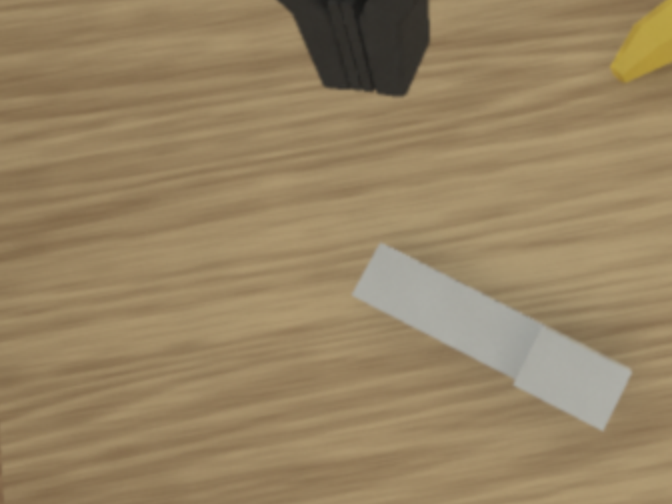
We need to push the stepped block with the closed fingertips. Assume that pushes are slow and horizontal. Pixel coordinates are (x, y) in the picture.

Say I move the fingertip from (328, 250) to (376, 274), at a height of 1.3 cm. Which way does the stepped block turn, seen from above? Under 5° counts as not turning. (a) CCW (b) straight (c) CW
b
